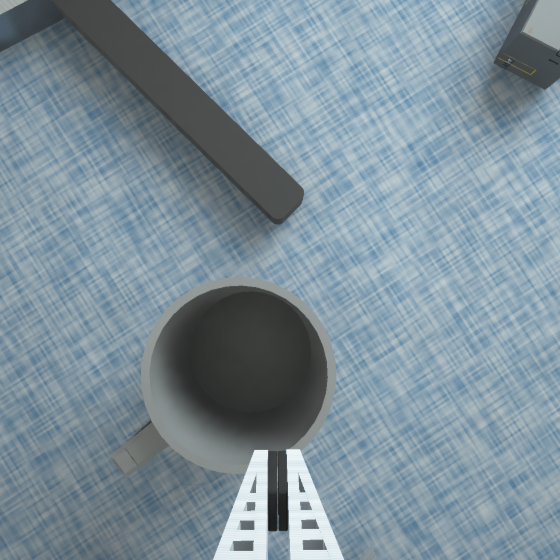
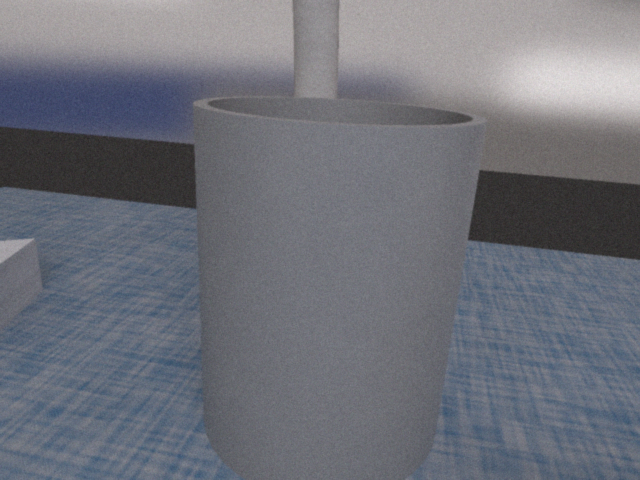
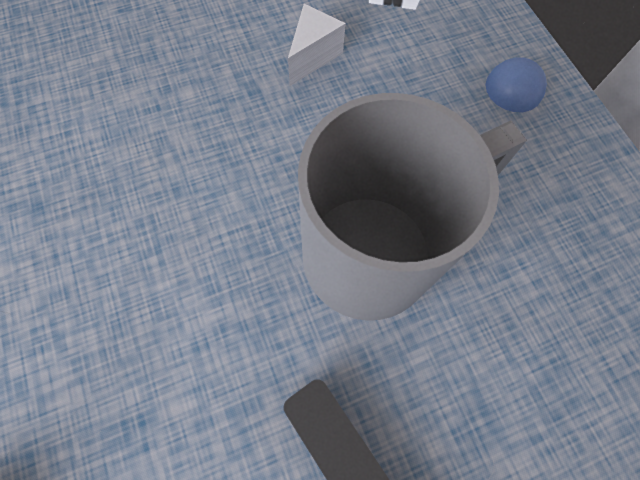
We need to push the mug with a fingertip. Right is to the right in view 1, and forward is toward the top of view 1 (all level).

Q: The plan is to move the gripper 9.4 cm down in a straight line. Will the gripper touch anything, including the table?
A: Yes.
